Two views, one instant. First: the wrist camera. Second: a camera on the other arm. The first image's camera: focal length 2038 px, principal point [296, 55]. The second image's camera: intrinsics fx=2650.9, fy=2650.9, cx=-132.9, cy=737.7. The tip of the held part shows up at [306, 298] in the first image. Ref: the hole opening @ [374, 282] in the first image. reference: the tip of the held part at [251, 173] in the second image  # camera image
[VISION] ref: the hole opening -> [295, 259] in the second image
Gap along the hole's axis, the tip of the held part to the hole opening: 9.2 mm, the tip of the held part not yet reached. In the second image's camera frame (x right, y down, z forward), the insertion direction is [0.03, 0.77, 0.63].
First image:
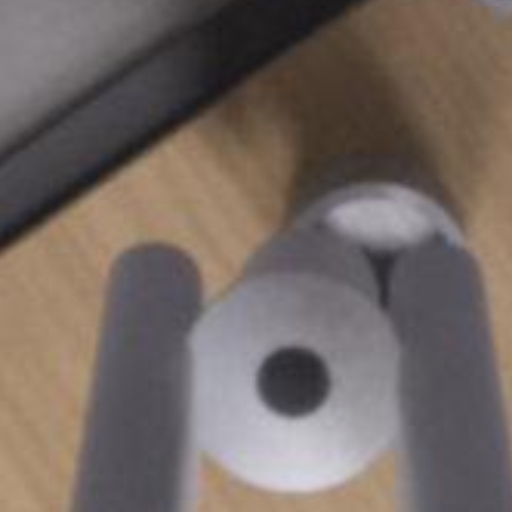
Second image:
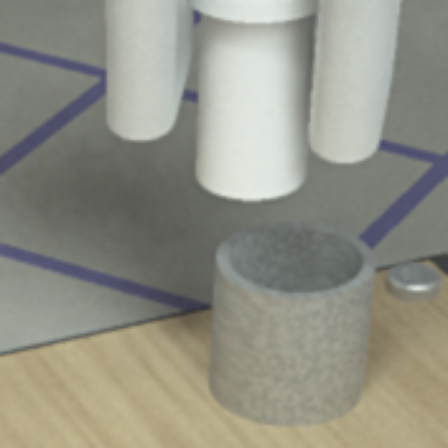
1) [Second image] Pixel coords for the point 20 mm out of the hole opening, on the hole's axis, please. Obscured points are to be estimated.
[310, 87]
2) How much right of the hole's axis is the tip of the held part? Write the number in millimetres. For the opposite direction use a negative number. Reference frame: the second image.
-5.5
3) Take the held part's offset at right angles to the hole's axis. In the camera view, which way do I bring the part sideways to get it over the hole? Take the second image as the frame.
To the right
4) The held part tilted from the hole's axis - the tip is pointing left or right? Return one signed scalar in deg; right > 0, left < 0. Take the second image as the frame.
1
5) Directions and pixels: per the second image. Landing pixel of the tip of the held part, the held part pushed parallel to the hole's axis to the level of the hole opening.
[245, 250]
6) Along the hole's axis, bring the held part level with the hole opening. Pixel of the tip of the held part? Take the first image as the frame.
[308, 271]
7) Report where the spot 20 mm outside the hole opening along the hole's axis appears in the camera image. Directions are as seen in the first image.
[378, 348]
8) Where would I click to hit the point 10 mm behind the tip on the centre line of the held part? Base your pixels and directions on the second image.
[254, 86]
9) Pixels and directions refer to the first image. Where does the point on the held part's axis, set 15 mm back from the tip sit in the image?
[298, 351]
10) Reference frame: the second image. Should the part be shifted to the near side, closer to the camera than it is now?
Yes
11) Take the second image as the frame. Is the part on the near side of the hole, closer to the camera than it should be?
No
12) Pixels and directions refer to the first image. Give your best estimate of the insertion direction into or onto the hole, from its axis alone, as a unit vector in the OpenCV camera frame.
[0.02, -0.13, 0.99]
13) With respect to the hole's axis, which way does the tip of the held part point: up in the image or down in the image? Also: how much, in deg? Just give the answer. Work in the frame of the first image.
0°
